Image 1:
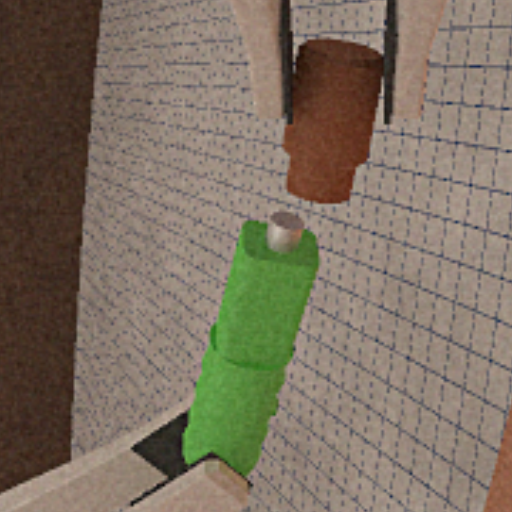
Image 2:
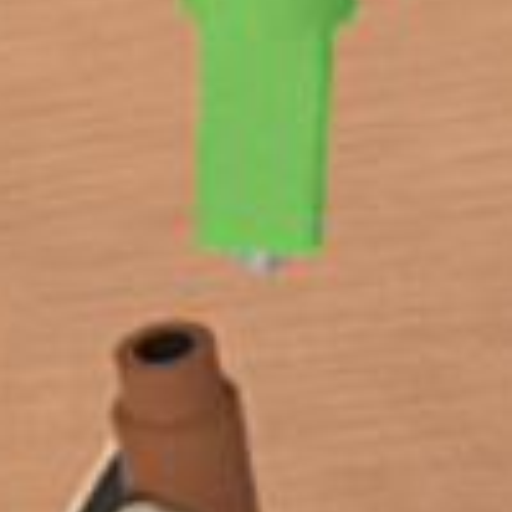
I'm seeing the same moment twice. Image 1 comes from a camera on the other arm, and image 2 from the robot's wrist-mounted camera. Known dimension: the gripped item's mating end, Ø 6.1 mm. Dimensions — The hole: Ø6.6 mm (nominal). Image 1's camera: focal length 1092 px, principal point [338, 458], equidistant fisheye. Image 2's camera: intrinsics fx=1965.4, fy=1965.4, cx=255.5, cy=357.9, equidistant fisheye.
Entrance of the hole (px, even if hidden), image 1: [318, 190]
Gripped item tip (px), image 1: [287, 220]
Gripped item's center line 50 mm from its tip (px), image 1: [228, 424]
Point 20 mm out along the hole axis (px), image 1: [299, 299]
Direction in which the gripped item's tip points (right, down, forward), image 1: [0.27, -0.69, -0.67]
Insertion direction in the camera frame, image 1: [0.17, -0.81, -0.57]
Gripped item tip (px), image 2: [257, 256]
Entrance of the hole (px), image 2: [164, 346]
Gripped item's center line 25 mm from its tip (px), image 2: [266, 27]
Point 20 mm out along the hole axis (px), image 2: [132, 171]
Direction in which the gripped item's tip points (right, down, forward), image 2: [-0.03, 0.81, 0.59]
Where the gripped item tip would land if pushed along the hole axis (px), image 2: [271, 346]
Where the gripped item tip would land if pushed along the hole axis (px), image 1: [296, 165]
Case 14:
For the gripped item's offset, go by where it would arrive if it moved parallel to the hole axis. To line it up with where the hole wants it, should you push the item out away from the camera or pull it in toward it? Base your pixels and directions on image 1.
Pull in
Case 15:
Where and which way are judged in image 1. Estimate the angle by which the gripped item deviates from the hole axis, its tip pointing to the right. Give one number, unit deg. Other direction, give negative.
6
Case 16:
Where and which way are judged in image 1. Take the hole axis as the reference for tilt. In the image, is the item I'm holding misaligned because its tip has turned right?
Yes
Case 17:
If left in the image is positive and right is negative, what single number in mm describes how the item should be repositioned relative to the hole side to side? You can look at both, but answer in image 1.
-4.1 mm
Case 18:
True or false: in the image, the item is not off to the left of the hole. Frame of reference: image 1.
False
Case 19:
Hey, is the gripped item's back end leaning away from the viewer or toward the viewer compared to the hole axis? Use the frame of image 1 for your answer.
Away
